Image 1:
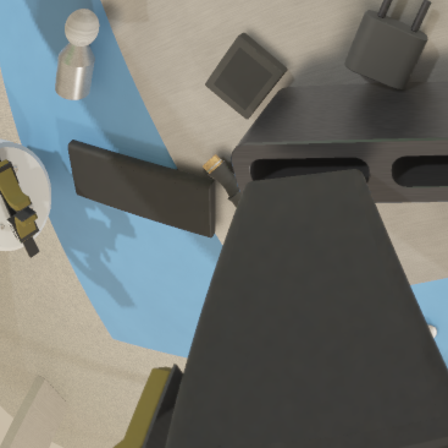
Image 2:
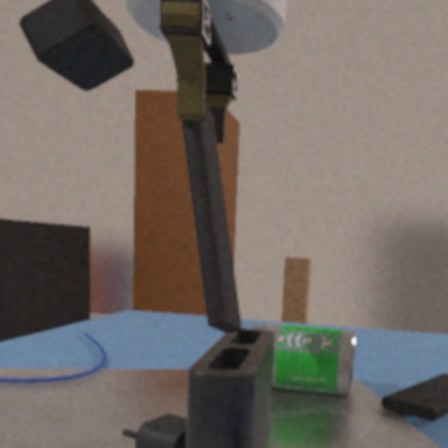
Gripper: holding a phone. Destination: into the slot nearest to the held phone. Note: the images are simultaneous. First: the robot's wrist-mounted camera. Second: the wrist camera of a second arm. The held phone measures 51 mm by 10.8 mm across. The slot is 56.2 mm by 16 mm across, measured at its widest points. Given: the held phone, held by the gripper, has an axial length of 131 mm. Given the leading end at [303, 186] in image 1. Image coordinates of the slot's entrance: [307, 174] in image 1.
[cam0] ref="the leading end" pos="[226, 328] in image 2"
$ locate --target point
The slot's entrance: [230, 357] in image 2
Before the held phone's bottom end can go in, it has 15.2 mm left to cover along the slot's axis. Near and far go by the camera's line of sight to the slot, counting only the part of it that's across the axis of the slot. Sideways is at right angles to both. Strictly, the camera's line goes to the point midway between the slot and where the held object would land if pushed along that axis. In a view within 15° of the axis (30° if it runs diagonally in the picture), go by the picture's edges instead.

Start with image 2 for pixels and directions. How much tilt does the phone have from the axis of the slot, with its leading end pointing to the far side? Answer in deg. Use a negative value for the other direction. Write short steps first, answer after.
If it were straight, the phone would be seen about 81° from end-on
It's seen about 96° from end-on
Its back end leans 96 - 81 = 15° to the far side, so its leading end points to the near side
Final answer: -15
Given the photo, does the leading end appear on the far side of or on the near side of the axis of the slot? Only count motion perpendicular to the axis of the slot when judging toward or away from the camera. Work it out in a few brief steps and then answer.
Image 2: leading end at [226, 328], slot at [230, 357]
Image 1: leading end at [303, 186], slot at [307, 174]
Let g be the gap along the axis, d the offset away from image 2's camera, and s the offset to the right in image 2
s ≈ -2.7 mm
In image 2 it looks 15.3 mm out along the axis: 0.98 g + 0.22 d = 15.3
In image 1 it looks 0.4 mm across the axis (right is positive): 0.81 d + 0.58 s = 0.4
Solving: g = 15.1 mm, d = 2.4 mm
Final answer: far side
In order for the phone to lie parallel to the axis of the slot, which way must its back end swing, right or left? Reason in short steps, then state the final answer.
Leading end at [226, 328]
50 mm back along its center line: [214, 238]
If it were straight, that would be at [230, 234]
The difference has a component of 15.9 px left
At about 1.88 px/mm, that's 15.9 / 1.88 = 8.5 mm
Its back end leans asin(8.5 / 50) = 10° that way, so its leading end points right
Final answer: right
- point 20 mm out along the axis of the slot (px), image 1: [298, 199]
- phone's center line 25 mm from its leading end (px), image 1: [303, 210]
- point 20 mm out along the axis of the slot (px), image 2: [231, 320]
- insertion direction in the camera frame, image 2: [-0.06, 0.99, 0.15]
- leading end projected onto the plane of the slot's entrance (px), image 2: [225, 356]
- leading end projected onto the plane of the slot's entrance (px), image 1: [311, 168]
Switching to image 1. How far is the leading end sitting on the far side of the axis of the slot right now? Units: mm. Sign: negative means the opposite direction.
-3.6
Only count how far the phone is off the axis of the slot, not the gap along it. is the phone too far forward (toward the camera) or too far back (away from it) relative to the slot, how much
too far forward, 3.6 mm
